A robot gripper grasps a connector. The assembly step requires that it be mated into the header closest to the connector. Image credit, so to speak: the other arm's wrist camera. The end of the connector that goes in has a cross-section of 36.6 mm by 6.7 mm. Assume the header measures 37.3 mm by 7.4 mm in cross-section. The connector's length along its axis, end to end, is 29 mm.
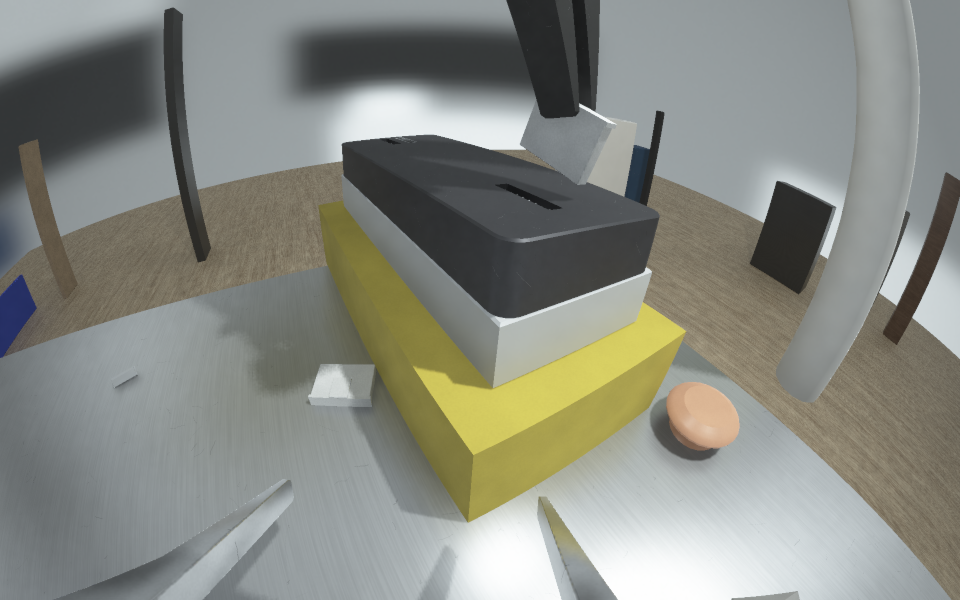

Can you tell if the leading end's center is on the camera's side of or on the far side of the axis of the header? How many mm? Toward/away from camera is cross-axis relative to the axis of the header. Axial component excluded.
Far side, 12.7 mm

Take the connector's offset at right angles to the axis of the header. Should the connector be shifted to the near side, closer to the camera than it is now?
Yes

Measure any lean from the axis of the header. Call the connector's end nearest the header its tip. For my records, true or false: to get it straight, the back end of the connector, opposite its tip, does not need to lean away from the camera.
False

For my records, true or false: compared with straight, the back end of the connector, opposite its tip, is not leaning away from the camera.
True

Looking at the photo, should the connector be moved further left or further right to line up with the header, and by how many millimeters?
Further left, 9.0 mm

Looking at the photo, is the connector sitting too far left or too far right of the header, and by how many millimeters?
Too far right, 9.0 mm

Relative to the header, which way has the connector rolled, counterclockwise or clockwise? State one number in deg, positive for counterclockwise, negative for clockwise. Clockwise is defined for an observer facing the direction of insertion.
8

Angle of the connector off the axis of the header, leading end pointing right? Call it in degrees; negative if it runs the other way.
-15

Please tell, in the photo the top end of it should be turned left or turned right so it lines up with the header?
left
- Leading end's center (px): (551,163)
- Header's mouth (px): (526,195)
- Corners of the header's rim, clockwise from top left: (493,184), (507,183), (563,208), (549,210)
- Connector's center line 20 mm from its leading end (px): (568,122)
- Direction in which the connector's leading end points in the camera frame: [-0.28, 0.69, 0.67]
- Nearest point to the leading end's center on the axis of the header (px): (529,165)
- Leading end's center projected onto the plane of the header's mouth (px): (547,190)
